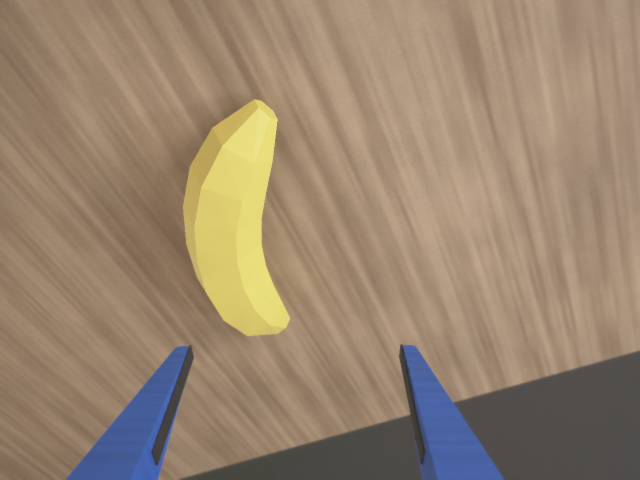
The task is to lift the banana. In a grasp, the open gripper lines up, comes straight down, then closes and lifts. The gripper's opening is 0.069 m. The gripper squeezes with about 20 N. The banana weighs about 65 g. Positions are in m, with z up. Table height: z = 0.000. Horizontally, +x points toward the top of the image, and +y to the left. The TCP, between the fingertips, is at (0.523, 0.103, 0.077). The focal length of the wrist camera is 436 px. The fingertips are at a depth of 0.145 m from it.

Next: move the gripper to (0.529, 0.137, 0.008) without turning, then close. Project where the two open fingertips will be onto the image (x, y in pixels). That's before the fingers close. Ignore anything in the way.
(156, 232) and (305, 231)

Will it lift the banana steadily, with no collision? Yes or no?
Yes
